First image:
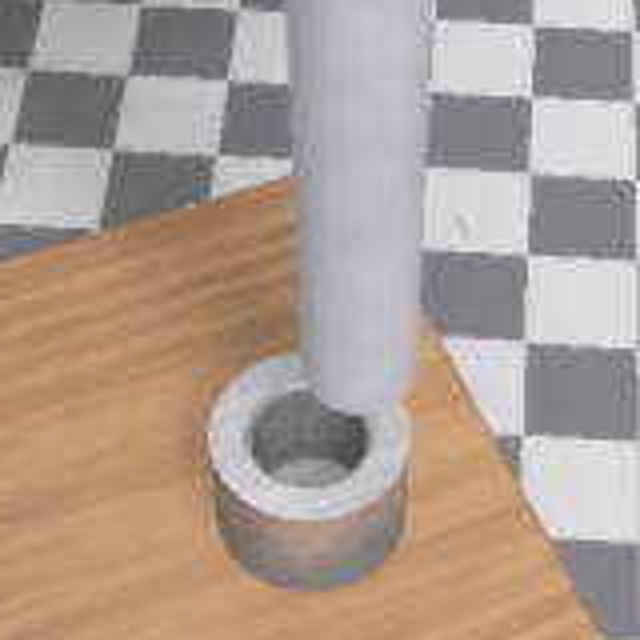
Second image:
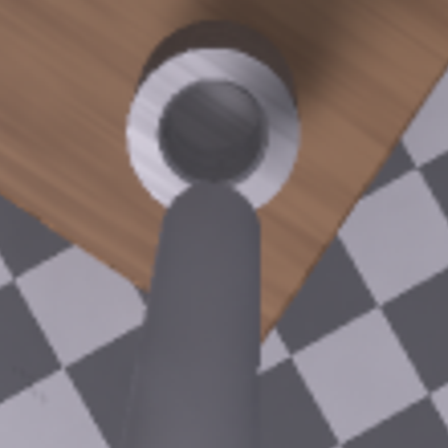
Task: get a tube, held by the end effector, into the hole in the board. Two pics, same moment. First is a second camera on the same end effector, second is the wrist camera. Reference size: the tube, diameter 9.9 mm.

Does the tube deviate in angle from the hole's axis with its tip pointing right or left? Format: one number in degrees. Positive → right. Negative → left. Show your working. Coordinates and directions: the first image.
Tip at x=359, y=365
30 mm back along its center line: x=359, y=121
If it were straight, that would be at x=363, y=120
The difference has a component of 4.4 px left
At about 13.9 px/mm, that's 4.4 / 13.9 = 0.3 mm
Its back end leans asin(0.3 / 30) = 1° that way, so its tip points right
So: 1

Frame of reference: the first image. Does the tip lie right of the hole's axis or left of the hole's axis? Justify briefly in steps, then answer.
Tip at x=359, y=365, hole at x=309, y=433
Gap along the axis ≈ 14.6 mm
Pushed straight in, it lands at x=358, y=459
Its miss has a component of 48.4 px right
Scale that way ≈ 10.89 px/mm
Offset = 48.4 / 10.89 = 4.4 mm
So: right

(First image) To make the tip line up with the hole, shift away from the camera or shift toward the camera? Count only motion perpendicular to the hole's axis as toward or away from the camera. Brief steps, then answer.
The first image: tip at x=359, y=365, hole at x=309, y=433
The second image: tip at x=210, y=232, hole at x=213, y=134
Let g be the gap along the axis, d the offset away from the first image's camera, and s the offset to the right in the first image
s ≈ 4.4 mm
In the first image it looks 5.7 mm out along the axis: 0.56 g + 0.83 d - 0.02 s = 5.7
In the second image it looks 9.3 mm out along the axis: 0.29 g - 0.6 d + 0.75 s = 9.3
Solving: g = 14.7 mm, d = -2.9 mm
So: away
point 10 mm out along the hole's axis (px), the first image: x=308, y=370
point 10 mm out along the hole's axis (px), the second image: x=210, y=163
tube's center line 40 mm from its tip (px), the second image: x=192, y=424
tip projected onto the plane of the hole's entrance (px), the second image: x=214, y=183
